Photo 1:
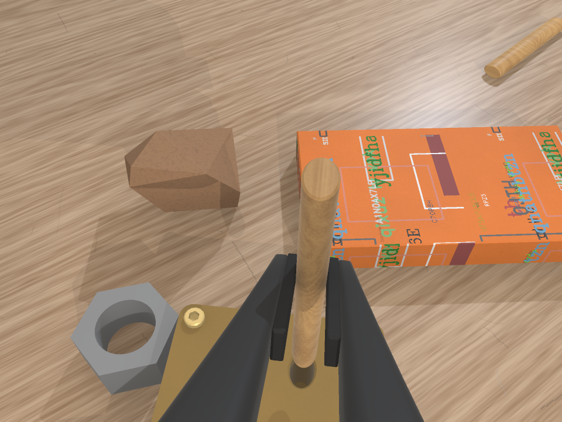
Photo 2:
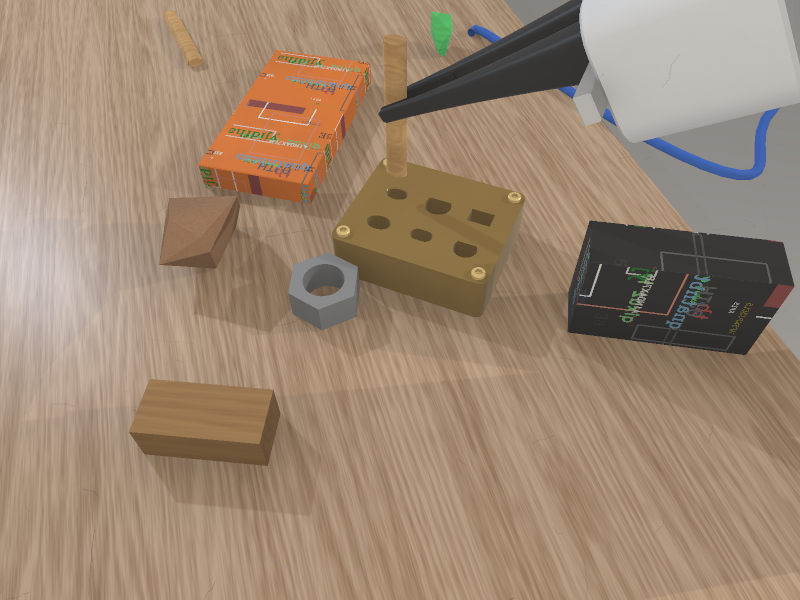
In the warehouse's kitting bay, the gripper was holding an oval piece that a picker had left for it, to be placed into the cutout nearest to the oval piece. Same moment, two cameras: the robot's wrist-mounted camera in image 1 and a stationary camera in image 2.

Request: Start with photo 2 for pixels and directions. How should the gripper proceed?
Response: It's lined up and straight, so push it straight in.
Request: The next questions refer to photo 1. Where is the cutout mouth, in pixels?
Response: (302, 369)
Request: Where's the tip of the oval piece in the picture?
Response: (304, 350)
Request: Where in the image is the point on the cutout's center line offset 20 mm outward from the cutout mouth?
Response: (304, 340)
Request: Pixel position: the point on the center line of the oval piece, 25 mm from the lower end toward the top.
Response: (308, 308)
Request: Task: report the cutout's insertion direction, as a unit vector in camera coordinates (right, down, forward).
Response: [-0.01, 0.63, 0.77]
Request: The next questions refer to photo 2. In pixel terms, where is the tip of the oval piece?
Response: (396, 173)
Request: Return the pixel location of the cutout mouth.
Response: (396, 193)
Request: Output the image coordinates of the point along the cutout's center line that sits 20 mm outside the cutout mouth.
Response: (396, 163)
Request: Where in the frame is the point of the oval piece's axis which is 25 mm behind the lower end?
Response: (396, 133)
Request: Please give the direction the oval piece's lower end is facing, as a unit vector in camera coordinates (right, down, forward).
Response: [0.01, 0.63, 0.78]
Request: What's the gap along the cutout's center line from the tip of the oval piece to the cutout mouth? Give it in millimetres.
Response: 14 mm
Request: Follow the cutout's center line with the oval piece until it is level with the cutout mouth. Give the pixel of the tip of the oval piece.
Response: (397, 193)
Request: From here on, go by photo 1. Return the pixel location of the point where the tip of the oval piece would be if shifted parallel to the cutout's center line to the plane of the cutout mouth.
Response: (302, 369)
